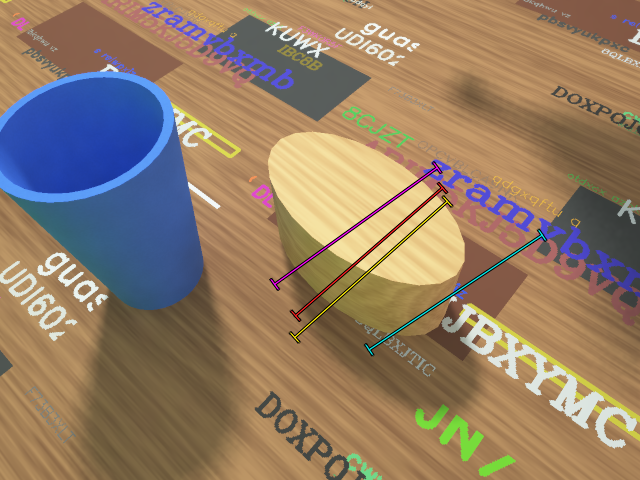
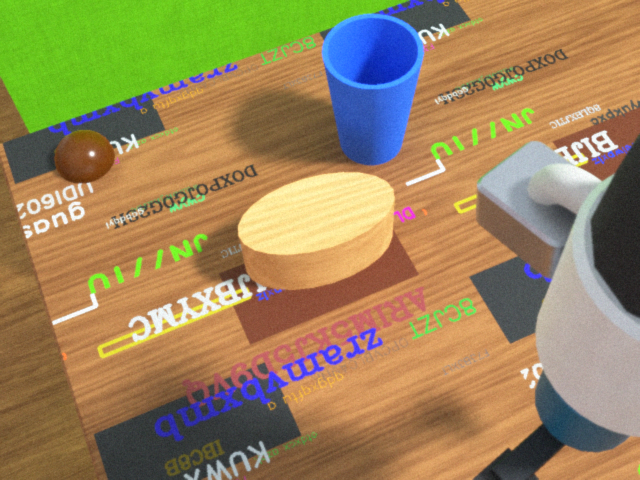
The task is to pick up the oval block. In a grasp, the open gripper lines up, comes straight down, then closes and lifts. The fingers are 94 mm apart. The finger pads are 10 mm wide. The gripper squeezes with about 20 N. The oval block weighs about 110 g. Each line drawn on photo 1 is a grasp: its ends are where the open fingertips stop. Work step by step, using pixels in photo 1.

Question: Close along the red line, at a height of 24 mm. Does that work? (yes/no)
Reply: Open fingertips: (295, 315) and (442, 187)
Way in: clear.
The fingers overlap it by 21 mm from their tips.
Width at the pads: 52 mm
Once gripped, the pads press on it about 5° from head-on.
Weight: about 110 g
Center of mass: (358, 231), 12 mm horizontally from the middle of where it's gripped
The pads can hold that.
Answer: yes
